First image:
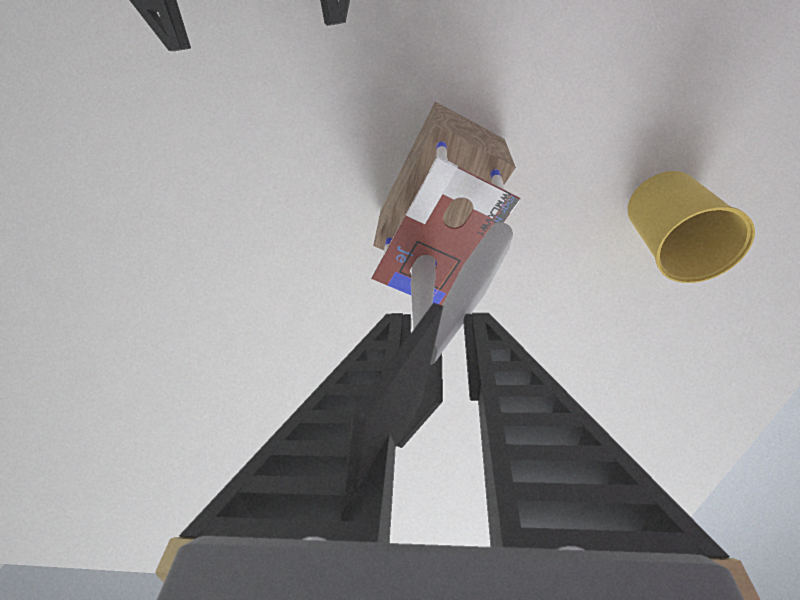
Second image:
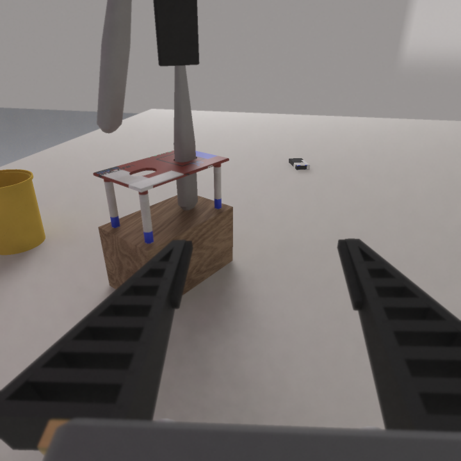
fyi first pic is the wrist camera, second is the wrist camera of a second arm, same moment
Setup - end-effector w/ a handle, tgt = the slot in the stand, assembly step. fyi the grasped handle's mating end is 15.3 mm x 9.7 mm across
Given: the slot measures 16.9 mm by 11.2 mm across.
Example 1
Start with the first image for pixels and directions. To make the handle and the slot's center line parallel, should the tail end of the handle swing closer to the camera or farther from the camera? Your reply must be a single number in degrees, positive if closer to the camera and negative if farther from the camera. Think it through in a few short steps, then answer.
Leading end at [500, 237]
50 mm back along its center line: [469, 287]
If it were straight, that would be at [519, 314]
The difference has a component of 28.5 px closer to the camera
At about 2.4 px/mm, that's 28.5 / 2.4 = 11.9 mm
Its tail end leans asin(11.9 / 50) = 14° that way, so its leading end points farther from the camera
Final answer: -14
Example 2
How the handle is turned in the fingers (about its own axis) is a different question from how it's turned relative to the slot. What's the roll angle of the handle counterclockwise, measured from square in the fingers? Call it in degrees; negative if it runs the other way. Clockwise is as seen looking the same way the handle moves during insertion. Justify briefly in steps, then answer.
Across its leading end, its midline runs from [494, 235] to [507, 239]
Square in the fingers, that would run from [493, 236] to [508, 237]
So it's rolled about 12° clockwise
Final answer: -12
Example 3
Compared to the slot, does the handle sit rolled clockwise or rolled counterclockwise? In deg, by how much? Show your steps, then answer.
Across its leading end, its midline runs from [494, 235] to [507, 239]
Matched to the slot, that would run from [495, 233] to [506, 241]
So it's rolled about 19° counterclockwise
Final answer: 19° counterclockwise
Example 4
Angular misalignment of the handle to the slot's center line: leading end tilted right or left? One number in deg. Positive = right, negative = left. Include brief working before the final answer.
Leading end at [500, 237]
50 mm back along its center line: [469, 287]
If it were straight, that would be at [519, 314]
The difference has a component of 44.8 px left
At about 3.16 px/mm, that's 44.8 / 3.16 = 14.2 mm
Its tail end leans asin(14.2 / 50) = 16° that way, so its leading end points right
Final answer: 16
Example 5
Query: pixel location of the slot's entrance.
[457, 213]
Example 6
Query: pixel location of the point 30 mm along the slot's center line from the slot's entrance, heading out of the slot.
[461, 247]
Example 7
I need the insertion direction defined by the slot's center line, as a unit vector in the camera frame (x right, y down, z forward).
[0.06, -0.62, 0.78]
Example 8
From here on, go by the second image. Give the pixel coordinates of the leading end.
[109, 129]
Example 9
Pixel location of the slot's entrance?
[143, 171]
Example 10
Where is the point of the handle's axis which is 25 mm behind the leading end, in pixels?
[112, 85]
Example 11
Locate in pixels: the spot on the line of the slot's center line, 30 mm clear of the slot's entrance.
[137, 118]
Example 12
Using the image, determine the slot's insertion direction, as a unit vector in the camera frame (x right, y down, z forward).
[-0.01, 0.89, 0.46]
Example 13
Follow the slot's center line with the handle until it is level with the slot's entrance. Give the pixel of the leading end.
[115, 170]
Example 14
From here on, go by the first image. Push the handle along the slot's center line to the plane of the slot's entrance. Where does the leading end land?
[494, 211]
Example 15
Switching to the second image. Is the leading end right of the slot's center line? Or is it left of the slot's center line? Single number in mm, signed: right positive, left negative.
-15.4
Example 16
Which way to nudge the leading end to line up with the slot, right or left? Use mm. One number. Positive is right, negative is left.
15.4
